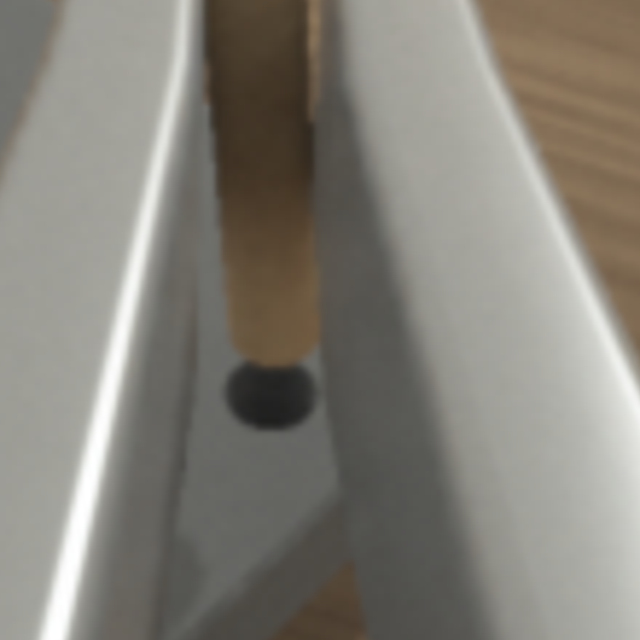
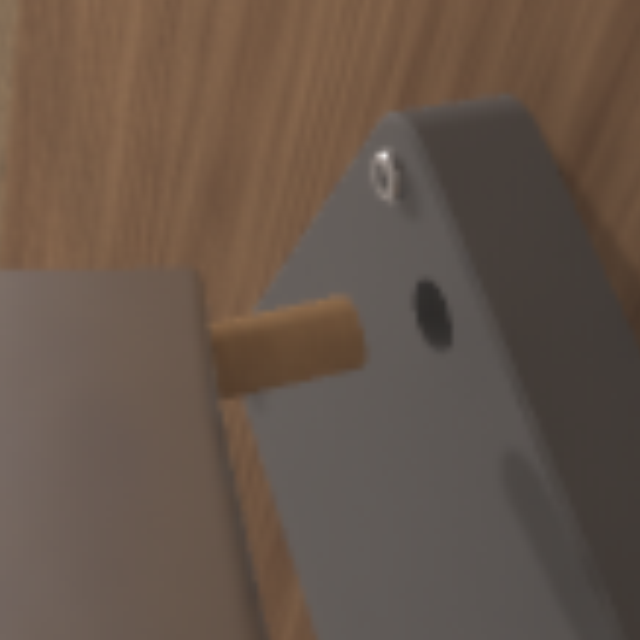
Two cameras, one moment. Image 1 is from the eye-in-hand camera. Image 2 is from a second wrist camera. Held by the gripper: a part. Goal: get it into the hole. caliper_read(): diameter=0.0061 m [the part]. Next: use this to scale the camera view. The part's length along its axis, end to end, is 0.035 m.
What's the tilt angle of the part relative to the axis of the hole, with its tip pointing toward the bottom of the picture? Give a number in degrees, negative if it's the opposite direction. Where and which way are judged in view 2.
-2
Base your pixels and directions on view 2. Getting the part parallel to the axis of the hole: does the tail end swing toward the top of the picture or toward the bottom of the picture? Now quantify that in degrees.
2 deg up
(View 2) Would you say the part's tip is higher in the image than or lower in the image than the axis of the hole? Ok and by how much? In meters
0.000 m
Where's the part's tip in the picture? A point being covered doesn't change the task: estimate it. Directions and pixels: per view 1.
(275, 330)
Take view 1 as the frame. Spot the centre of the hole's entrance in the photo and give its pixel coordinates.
(271, 392)
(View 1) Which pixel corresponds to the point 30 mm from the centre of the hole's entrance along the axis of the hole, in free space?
(289, 111)
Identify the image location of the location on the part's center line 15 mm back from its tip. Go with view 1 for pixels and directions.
(265, 178)
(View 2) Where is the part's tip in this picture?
(351, 331)
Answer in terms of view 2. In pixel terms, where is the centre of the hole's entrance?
(432, 316)
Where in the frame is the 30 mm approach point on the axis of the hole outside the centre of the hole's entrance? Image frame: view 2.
(93, 381)
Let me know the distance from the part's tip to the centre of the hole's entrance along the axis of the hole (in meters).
0.007
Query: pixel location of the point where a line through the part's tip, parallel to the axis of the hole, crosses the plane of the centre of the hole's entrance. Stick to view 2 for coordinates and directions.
(432, 316)
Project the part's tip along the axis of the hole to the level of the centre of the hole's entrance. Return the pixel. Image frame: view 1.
(271, 393)
